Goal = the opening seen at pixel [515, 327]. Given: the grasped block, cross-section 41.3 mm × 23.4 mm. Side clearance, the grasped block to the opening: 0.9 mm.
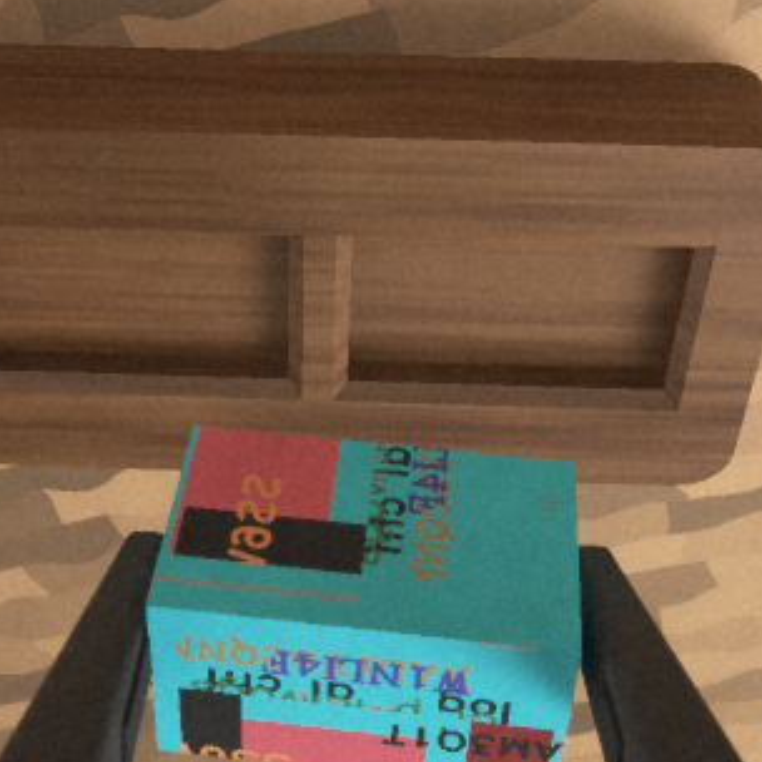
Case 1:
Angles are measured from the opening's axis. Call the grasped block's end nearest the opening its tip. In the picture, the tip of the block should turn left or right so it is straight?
left

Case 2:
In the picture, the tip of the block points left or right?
right

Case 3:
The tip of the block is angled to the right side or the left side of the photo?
It is angled to the right side.

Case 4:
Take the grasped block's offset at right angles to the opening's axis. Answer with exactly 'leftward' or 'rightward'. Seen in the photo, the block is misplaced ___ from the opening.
leftward

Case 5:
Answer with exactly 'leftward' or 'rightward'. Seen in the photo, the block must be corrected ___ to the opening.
rightward

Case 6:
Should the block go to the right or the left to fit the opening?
It should go to the right.

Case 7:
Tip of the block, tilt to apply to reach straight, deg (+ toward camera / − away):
2°

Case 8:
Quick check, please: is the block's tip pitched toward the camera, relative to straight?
No

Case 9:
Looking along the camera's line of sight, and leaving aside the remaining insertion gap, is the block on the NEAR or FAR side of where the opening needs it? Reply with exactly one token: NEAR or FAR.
NEAR
